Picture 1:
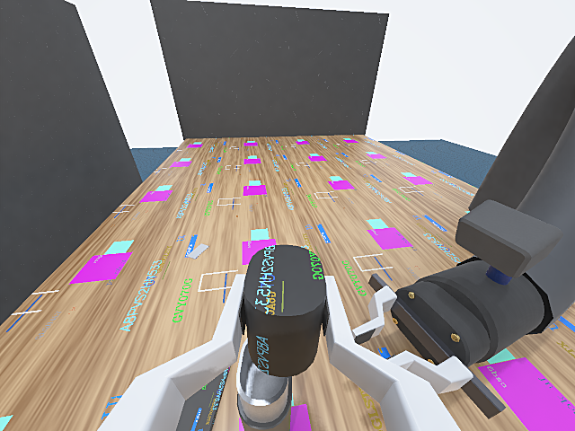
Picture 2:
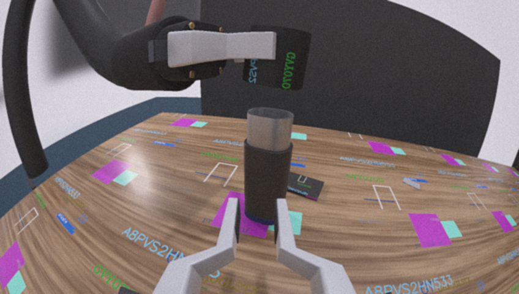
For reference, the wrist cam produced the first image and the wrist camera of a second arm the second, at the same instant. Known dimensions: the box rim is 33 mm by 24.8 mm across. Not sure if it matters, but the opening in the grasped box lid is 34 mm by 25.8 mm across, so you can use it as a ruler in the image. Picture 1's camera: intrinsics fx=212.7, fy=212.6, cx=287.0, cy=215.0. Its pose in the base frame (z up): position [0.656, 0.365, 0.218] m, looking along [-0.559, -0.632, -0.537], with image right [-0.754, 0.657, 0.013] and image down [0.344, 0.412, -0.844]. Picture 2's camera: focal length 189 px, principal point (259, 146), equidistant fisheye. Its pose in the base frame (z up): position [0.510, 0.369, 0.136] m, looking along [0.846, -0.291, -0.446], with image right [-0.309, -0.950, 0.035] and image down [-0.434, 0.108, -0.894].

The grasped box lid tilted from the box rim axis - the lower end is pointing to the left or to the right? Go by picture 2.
left

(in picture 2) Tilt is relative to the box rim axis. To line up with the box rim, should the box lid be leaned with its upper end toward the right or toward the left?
Its upper end should be leaned toward the left.

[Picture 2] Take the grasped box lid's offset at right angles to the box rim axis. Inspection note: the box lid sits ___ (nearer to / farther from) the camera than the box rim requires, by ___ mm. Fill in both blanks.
Nearer to, 10 mm

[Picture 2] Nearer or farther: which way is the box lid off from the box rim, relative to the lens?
Nearer

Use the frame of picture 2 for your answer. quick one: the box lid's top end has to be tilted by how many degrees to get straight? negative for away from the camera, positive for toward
-3°

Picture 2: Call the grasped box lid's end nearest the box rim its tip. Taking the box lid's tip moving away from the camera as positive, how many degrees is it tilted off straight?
3°

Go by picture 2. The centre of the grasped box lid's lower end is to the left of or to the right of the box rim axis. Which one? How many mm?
0 mm

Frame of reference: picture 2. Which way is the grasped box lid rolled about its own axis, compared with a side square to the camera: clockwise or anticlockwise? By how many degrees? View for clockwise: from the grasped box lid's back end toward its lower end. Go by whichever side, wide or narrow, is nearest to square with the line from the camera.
19 degrees clockwise
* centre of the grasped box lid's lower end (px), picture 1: (283, 330)
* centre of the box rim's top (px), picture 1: (263, 362)
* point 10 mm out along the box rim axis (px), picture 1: (262, 352)
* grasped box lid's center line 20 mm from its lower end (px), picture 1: (284, 298)
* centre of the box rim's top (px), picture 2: (270, 112)
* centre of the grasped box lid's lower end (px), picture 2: (272, 82)
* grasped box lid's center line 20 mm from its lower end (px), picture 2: (276, 51)
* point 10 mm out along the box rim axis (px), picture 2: (271, 99)
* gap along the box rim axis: 23 mm
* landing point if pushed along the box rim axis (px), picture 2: (270, 117)
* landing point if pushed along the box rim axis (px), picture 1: (283, 355)
